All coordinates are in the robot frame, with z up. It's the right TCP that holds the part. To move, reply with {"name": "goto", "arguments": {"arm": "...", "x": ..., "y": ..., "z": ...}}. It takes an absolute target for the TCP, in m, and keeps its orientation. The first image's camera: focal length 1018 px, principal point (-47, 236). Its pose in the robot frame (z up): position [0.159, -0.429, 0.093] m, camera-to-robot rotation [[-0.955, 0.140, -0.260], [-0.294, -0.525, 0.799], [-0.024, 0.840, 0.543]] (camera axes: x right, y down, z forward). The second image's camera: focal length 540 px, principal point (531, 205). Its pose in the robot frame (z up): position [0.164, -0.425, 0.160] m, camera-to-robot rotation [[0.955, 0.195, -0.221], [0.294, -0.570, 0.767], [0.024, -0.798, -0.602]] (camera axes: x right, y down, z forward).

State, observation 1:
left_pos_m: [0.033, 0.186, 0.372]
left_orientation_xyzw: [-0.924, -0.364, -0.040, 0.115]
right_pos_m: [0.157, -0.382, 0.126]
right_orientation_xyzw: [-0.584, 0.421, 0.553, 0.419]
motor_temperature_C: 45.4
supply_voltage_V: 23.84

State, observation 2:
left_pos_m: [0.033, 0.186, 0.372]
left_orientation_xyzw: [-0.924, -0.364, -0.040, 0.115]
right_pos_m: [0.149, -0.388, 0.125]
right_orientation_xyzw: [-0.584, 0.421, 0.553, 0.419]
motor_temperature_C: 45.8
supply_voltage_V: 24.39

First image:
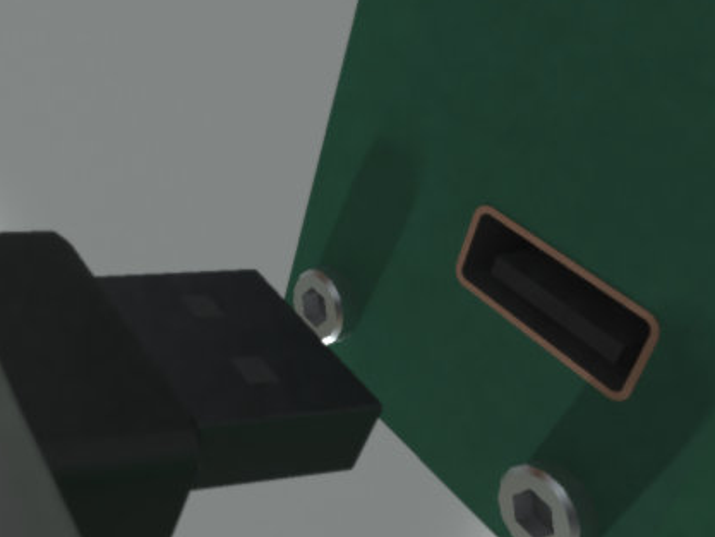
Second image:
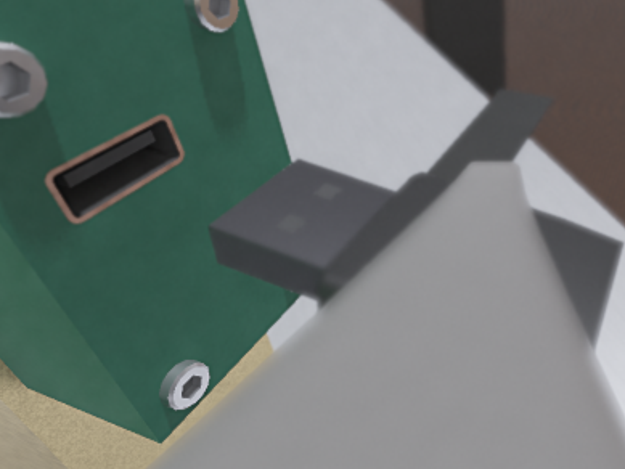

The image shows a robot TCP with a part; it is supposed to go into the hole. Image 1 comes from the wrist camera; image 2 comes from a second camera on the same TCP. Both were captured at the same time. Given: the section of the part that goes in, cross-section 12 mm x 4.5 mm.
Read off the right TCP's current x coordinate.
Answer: 0.149
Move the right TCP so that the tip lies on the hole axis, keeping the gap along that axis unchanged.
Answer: {"name": "goto", "arguments": {"arm": "right", "x": 0.149, "y": -0.387, "z": 0.125}}
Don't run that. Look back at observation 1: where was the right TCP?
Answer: [0.157, -0.382, 0.126]
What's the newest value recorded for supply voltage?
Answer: 24.39 V
